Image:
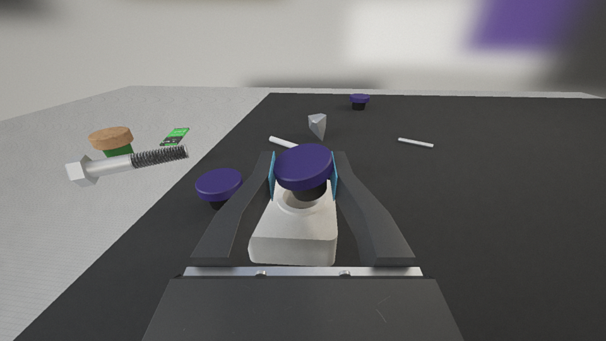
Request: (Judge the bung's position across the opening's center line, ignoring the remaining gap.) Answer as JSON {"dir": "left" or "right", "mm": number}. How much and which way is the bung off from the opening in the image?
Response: {"dir": "right", "mm": 7}
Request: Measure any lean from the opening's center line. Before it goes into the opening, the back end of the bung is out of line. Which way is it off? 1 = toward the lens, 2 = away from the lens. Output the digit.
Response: 1
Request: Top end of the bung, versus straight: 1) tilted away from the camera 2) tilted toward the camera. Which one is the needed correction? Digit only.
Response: 1
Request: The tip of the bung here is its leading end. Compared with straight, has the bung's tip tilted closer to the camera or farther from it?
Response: Farther from the camera.
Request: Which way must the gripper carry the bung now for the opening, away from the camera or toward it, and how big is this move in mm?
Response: Away from the camera, 6 mm.
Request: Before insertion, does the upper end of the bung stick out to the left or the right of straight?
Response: left
